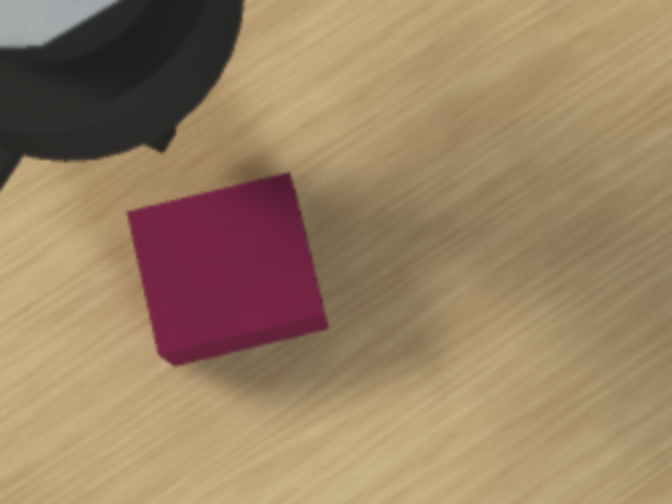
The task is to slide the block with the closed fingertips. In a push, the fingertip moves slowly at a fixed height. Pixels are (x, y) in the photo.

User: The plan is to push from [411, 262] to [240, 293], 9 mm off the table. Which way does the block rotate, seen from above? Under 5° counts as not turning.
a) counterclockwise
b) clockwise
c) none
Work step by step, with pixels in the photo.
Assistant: In the photo, it goes mostly left.
The center of mass is at [230, 272]. Projected to the push's height, it's at [233, 276].
The push's line passes below the center of mass.
Pushing left, below the center of mass, turns it clockwise.
Answer: b
